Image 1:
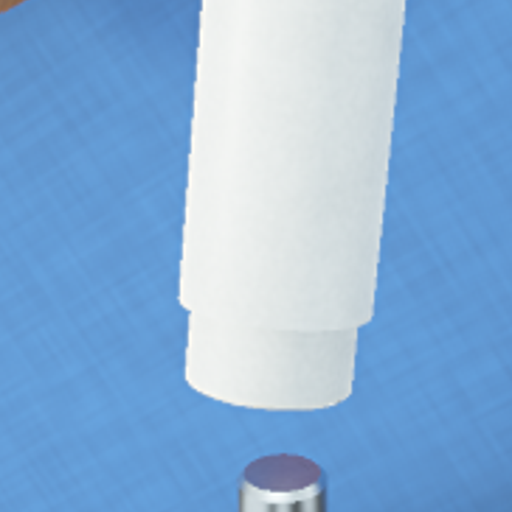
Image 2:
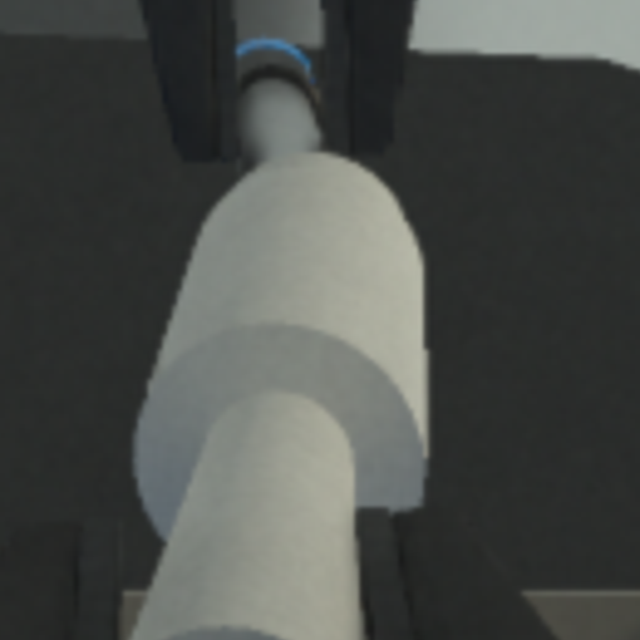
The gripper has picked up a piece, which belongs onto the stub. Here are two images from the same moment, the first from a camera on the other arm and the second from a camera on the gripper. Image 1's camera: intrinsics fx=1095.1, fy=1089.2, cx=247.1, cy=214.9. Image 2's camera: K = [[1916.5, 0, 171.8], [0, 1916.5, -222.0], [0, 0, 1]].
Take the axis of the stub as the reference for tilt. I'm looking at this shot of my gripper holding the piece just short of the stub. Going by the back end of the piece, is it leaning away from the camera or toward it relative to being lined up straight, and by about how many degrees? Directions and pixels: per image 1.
Away from the camera, 8°
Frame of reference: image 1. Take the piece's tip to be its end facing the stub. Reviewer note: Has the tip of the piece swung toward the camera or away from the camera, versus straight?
The tip has swung 8° toward the camera.
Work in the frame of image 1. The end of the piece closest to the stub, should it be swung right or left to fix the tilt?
It should be swung right.
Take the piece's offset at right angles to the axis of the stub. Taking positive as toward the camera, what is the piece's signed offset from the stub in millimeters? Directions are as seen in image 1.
-1.4 mm
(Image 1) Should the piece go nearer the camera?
Yes
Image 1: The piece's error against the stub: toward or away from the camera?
Away
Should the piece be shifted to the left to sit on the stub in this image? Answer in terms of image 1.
No
